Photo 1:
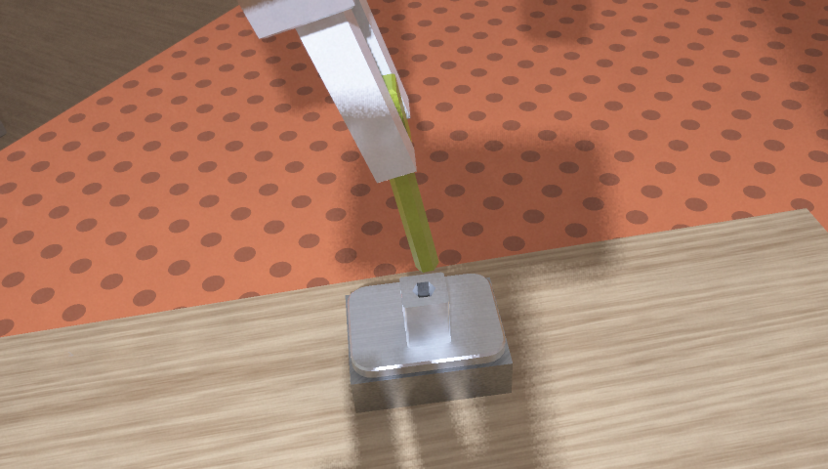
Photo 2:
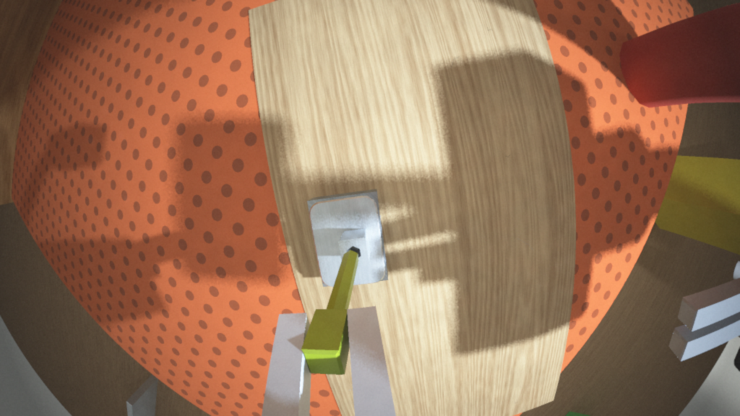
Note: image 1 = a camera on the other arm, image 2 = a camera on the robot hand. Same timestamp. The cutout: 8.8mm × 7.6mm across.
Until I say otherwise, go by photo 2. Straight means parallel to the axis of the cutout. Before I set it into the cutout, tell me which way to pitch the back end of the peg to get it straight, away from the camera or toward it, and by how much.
Toward the camera by 10°

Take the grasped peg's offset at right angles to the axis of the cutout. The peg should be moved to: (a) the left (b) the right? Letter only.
b

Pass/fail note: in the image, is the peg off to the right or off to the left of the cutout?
Off to the left

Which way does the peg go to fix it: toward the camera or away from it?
Away from the camera, 1.8 mm.

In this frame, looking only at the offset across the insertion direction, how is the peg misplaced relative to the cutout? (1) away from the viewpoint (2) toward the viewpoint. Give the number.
2

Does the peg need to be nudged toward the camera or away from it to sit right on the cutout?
Away from it
